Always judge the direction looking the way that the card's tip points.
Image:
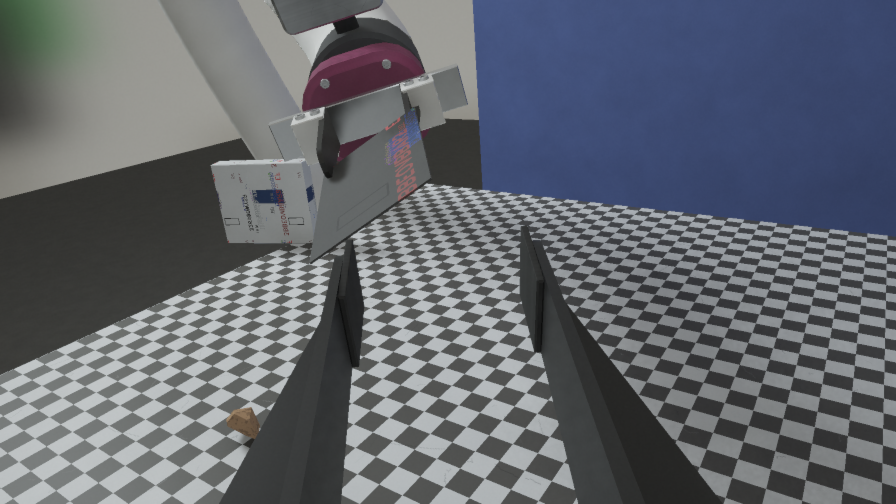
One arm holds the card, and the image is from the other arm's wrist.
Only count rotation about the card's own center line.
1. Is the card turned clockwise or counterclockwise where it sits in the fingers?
Clockwise

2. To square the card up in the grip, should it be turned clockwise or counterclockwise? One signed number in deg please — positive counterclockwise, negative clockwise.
19.2
